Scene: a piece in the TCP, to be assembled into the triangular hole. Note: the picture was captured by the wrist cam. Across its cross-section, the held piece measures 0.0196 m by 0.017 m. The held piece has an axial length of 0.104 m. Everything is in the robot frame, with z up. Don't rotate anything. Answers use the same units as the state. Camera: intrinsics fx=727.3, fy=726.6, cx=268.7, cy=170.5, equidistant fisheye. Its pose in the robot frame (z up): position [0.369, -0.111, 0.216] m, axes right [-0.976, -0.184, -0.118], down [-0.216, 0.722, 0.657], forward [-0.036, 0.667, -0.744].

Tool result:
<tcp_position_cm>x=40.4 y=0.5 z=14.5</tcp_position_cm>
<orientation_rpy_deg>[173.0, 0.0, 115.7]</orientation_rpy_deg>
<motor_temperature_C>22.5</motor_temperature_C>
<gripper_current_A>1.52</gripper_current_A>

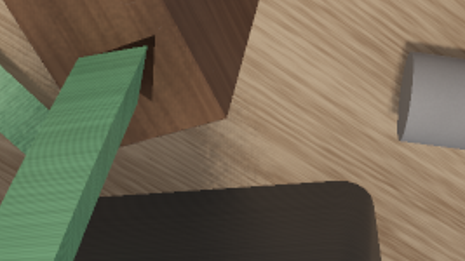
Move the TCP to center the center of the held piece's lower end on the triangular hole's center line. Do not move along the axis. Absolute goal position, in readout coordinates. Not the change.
x=40.2 y=0.5 z=14.5
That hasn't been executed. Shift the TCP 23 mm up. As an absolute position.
x=40.4 y=0.5 z=16.8
